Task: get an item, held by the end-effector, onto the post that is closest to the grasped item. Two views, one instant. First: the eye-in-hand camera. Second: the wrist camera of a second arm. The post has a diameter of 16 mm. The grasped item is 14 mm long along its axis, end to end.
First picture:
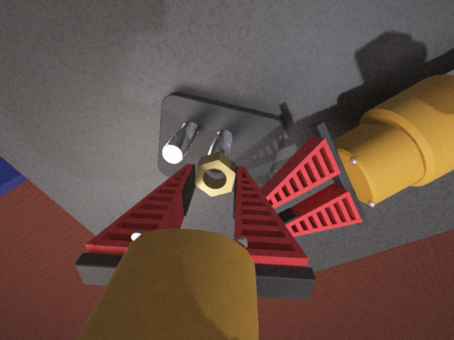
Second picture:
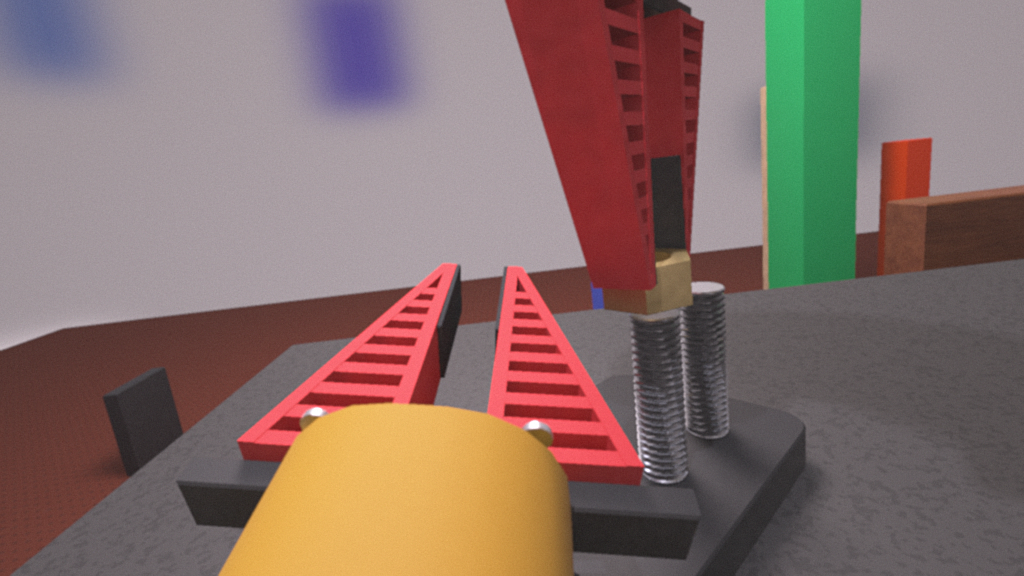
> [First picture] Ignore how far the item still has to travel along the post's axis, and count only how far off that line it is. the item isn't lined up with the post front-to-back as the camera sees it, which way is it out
back, away from the camera
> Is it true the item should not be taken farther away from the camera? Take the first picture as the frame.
Yes
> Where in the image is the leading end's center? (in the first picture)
(216, 169)
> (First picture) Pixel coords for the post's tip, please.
(215, 164)
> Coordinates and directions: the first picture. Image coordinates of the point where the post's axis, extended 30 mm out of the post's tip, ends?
(208, 187)
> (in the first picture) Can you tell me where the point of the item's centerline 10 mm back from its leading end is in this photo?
(215, 176)
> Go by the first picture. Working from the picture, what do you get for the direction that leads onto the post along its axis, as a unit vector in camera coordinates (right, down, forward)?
[0.10, -0.49, 0.87]
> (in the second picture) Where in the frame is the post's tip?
(654, 311)
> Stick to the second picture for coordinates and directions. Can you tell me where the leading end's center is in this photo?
(647, 300)
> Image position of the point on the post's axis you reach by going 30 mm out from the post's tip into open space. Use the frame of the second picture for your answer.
(648, 217)
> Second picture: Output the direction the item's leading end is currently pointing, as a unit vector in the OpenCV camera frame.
[0.14, 0.96, 0.23]
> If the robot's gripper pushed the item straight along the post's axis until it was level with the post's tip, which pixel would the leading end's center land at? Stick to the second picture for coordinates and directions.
(647, 312)
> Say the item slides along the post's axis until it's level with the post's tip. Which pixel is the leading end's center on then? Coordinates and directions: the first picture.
(217, 166)
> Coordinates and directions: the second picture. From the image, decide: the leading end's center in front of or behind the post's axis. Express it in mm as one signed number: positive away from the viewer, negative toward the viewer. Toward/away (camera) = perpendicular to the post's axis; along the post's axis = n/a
-0.9
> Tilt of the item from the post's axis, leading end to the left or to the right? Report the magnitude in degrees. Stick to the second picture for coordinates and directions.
1 deg right
